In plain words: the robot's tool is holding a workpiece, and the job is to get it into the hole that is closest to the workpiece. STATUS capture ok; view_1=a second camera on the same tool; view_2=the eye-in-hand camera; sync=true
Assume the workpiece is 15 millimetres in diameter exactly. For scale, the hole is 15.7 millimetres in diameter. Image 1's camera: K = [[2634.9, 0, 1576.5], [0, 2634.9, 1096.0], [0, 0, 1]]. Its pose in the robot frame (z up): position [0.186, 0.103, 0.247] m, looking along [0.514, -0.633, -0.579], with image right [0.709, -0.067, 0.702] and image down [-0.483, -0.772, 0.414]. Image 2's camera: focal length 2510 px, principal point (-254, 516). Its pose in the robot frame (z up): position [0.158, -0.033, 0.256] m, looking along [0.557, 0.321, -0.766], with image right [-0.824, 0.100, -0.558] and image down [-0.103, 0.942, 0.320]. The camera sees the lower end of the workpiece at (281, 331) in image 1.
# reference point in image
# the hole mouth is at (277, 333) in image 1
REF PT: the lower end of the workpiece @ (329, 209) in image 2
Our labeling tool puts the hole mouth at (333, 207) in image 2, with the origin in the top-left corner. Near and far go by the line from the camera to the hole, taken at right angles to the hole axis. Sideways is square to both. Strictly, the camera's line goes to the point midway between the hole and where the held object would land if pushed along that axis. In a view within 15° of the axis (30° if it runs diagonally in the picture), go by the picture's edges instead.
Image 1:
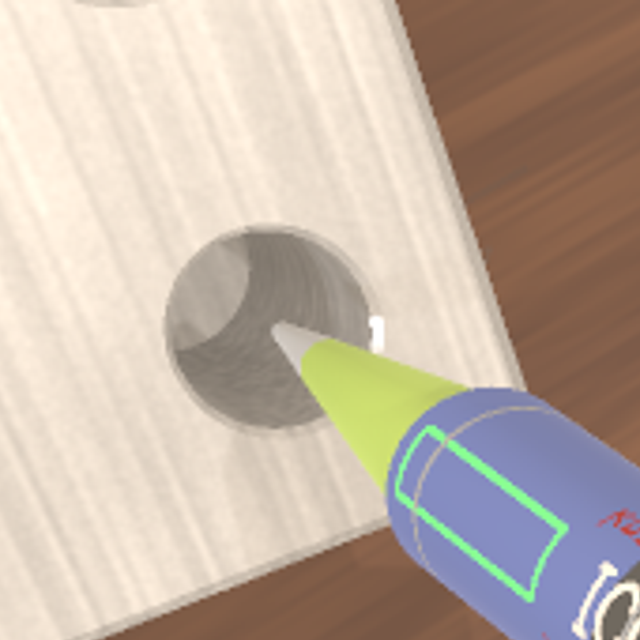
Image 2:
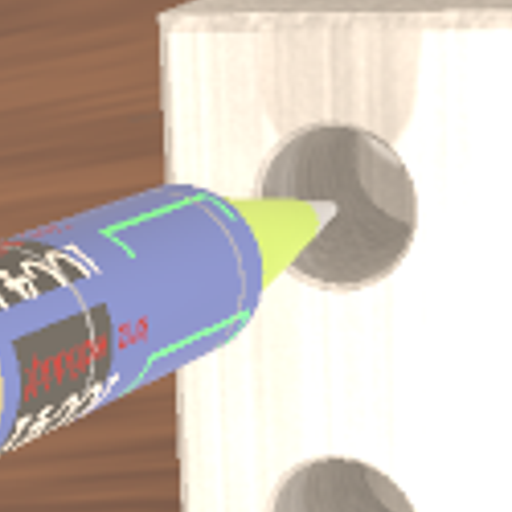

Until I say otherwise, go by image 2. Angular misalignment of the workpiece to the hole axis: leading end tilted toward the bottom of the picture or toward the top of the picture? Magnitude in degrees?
3° down
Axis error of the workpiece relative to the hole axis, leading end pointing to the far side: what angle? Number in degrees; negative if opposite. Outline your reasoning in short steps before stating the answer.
Leading end at (329, 209)
50 mm back along its center line: (106, 301)
If it were straight, that would be at (99, 346)
The difference has a component of 28.1 px to the near side
At about 10.57 px/mm, that's 28.1 / 10.57 = 2.7 mm
Its back end leans asin(2.7 / 50) = 3° that way, so its leading end points to the far side
Answer: 3
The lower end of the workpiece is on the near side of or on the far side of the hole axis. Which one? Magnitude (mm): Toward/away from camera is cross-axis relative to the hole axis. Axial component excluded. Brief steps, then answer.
Image 2: leading end at (329, 209), hole at (333, 207)
Image 1: leading end at (281, 331), hole at (277, 333)
Let g be the gap along the axis, d the offset away from image 2's camera, and s the offset downward in image 2
s ≈ -0.1 mm
In image 2 it looks 0.4 mm out along the axis: 0.43 g + 0.9 d = 0.4
In image 1 it looks -0.3 mm across the axis (down is positive): -0.99 d - 0.13 s = -0.3
Solving: g = 0.3 mm, d = 0.3 mm
Answer: 0.3 mm to the far side
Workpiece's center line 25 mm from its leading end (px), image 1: (424, 439)
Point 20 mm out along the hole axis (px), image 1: (387, 398)
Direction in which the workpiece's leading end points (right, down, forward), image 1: [-0.69, -0.48, 0.54]
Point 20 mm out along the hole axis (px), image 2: (251, 257)
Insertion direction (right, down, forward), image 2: [0.56, -0.32, 0.77]
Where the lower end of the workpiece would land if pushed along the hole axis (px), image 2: (330, 208)
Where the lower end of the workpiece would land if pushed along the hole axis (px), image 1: (280, 330)
